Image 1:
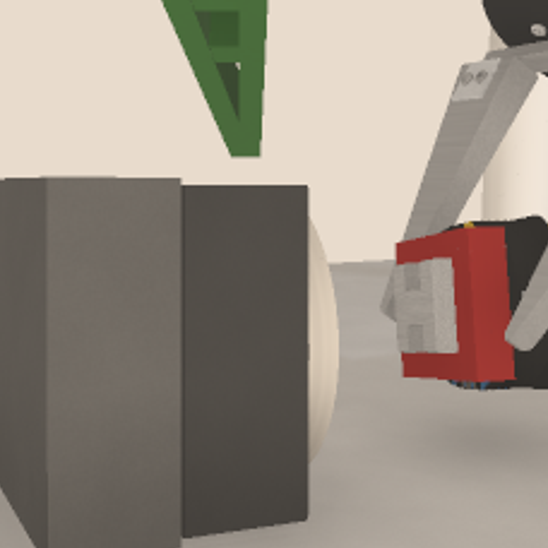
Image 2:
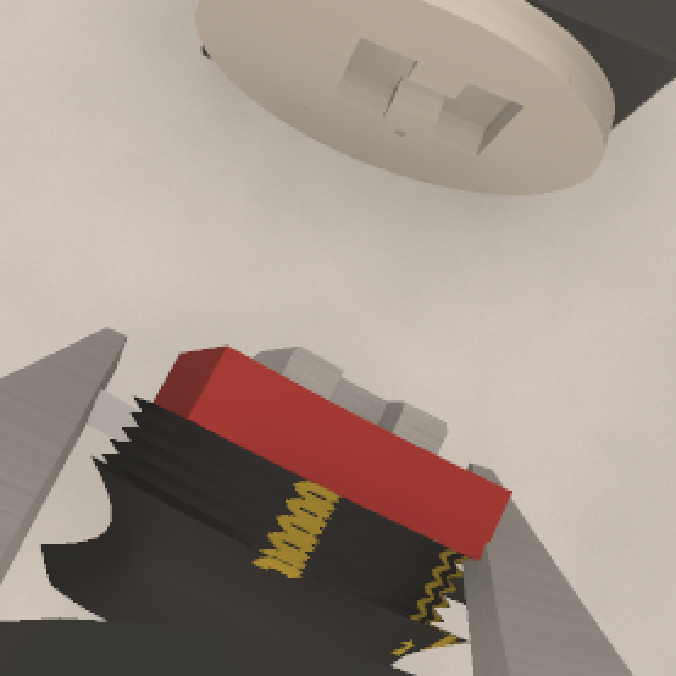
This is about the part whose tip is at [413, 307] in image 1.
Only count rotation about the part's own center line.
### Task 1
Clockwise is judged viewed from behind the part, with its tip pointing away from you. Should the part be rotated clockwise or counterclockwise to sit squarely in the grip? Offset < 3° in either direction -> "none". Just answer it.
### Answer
counterclockwise
